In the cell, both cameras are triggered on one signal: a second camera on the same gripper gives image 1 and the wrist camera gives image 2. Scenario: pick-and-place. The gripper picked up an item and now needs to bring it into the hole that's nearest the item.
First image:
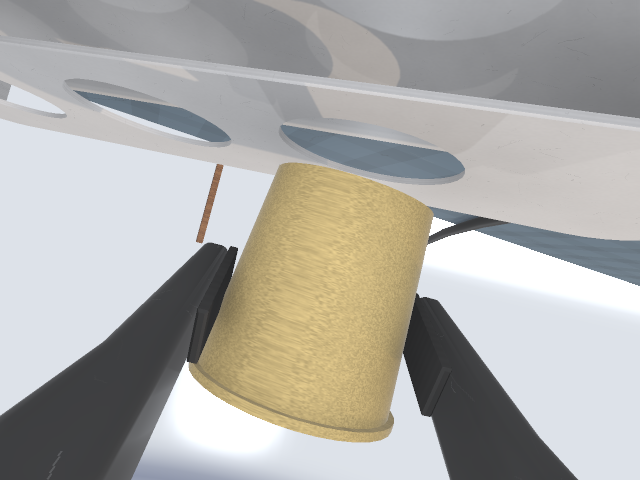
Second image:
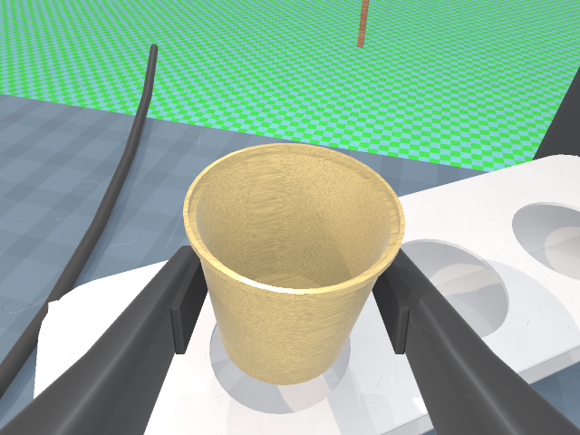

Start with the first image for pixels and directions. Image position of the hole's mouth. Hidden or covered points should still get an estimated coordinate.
(369, 156)
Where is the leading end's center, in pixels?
(354, 193)
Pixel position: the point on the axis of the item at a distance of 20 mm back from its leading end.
(329, 271)
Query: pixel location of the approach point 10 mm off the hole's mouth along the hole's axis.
(359, 195)
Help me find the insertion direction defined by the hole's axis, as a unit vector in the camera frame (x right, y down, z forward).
[0.25, -0.97, 0.06]
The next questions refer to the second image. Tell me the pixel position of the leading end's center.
(283, 322)
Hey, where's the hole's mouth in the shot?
(280, 341)
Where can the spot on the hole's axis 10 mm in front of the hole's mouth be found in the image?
(279, 324)
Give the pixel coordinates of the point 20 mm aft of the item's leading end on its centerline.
(287, 283)
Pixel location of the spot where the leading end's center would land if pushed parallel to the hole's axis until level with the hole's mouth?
(283, 338)
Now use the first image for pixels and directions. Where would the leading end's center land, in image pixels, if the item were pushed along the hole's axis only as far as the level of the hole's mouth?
(364, 155)
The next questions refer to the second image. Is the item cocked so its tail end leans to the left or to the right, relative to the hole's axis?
Right
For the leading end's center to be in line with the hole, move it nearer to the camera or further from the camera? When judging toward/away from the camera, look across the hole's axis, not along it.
Nearer
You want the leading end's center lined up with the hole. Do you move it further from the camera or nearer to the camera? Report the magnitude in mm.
0.8 mm nearer
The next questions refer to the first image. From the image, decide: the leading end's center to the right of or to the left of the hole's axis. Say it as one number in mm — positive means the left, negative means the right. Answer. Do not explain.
1.2
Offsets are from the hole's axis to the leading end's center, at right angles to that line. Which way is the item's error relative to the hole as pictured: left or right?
Left
